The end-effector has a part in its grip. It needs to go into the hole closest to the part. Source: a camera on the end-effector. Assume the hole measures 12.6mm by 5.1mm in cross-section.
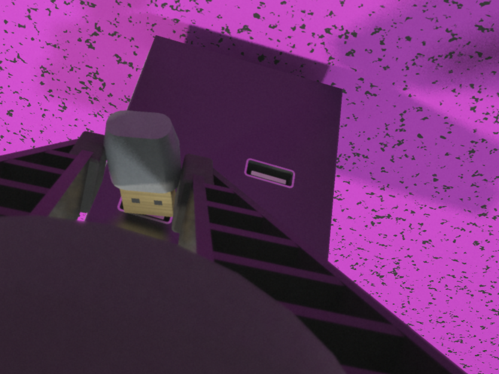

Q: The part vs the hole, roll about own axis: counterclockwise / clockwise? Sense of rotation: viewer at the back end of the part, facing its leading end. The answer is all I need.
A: counterclockwise
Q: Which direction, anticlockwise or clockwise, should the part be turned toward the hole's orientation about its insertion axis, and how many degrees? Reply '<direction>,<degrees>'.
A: clockwise,4
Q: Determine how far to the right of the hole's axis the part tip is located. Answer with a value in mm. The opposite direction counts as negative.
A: 0.9
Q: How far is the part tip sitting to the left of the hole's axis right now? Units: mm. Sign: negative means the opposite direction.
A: -0.9
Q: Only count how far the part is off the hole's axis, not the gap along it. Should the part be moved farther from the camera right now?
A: Yes
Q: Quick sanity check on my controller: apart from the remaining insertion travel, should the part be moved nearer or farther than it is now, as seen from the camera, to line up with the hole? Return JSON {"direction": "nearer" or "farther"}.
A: {"direction": "farther"}
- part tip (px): (150, 207)
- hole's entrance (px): (146, 207)
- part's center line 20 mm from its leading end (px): (143, 155)
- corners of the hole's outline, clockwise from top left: (124, 192), (173, 205), (168, 222), (118, 208)
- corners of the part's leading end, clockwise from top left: (127, 197), (176, 202), (173, 217), (124, 212)
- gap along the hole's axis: 3.5 mm
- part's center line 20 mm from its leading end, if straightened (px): (162, 157)
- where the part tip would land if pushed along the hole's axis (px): (148, 215)
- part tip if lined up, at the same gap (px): (148, 199)
